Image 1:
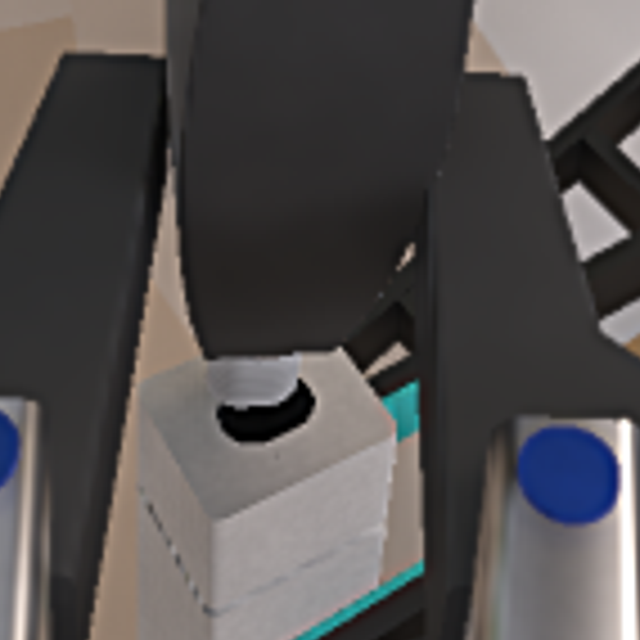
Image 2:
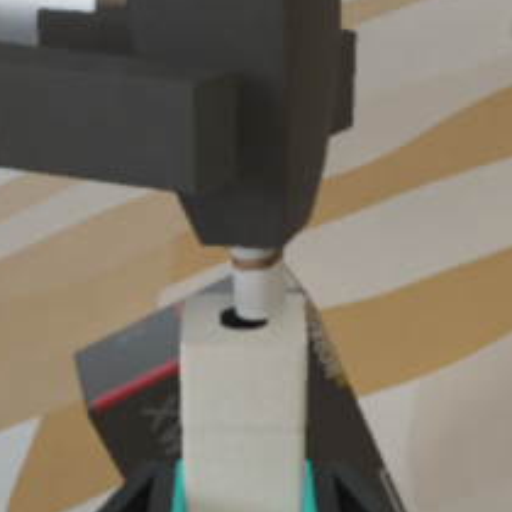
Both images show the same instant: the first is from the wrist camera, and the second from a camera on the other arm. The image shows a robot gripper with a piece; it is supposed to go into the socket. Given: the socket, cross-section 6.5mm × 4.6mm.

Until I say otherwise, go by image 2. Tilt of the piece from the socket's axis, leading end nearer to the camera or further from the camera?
further
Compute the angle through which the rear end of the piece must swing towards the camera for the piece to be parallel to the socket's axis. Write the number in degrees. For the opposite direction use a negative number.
-2
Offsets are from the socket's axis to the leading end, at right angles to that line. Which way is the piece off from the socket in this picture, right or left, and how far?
Right, 2 mm
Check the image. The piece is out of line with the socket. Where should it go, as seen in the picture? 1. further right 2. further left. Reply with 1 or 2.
2
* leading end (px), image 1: (251,379)
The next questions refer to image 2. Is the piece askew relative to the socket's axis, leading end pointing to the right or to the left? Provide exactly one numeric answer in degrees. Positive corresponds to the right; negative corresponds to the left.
4
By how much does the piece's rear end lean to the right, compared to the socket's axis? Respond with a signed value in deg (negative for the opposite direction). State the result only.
-4
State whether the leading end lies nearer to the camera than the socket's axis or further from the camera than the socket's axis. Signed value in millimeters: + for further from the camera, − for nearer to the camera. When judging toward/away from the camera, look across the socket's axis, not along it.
0
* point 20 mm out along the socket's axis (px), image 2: (243,112)
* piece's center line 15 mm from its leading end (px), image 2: (250,157)
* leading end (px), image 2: (261,307)
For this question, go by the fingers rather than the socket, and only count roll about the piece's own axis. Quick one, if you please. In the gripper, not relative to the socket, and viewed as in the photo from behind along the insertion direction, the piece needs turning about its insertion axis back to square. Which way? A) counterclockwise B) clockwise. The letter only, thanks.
B
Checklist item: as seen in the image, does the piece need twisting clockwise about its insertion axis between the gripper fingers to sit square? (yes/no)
Yes
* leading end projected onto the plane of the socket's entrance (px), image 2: (261,317)
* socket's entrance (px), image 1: (266,407)
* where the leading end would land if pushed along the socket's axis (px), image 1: (250,390)
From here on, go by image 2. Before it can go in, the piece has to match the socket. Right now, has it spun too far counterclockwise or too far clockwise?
clockwise
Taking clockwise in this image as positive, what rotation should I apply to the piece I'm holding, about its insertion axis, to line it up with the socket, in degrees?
-22°
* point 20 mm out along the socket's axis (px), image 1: (280,180)
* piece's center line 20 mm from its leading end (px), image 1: (284,165)
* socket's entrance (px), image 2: (243,318)
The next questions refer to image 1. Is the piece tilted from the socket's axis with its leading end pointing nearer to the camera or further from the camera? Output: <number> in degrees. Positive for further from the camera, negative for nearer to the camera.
3
